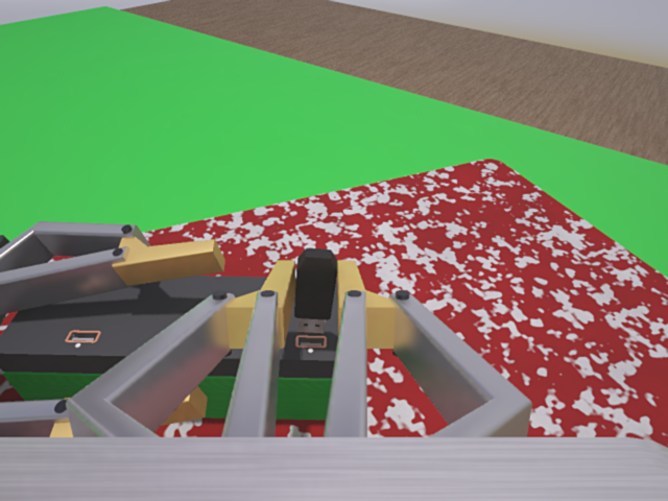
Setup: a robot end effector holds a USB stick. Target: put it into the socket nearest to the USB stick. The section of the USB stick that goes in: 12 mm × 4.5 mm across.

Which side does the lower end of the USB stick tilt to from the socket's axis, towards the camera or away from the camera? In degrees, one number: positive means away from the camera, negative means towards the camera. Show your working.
Lower end at (311, 328)
30 mm back along its center line: (315, 285)
If it were straight, that would be at (311, 282)
The difference has a component of 2.0 px towards the camera
At about 1.73 px/mm, that's 2.0 / 1.73 = 1.2 mm
Its top leans asin(1.2 / 30) = 2° that way, so its lower end points away from the camera
Answer: 2
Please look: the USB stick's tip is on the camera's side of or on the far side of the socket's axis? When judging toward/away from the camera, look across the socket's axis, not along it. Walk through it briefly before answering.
Lower end at (311, 328), socket at (311, 341)
Gap along the axis ≈ 5.3 mm
Pushed straight in, it lands at (311, 335)
Its miss has a component of 5.7 px away from the camera
Scale that way ≈ 1.74 px/mm
Offset = 5.7 / 1.74 = 3.3 mm
Answer: Far side
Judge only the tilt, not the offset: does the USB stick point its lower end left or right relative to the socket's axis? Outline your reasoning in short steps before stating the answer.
Lower end at (311, 328)
30 mm back along its center line: (315, 285)
If it were straight, that would be at (311, 282)
The difference has a component of 4.4 px right
At about 2.42 px/mm, that's 4.4 / 2.42 = 1.8 mm
Its top leans asin(1.8 / 30) = 3° that way, so its lower end points left
Answer: Left
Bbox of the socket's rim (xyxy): [297, 337, 324, 346]
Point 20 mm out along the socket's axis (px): (311, 313)
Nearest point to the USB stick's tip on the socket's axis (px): (311, 334)
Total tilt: 4°
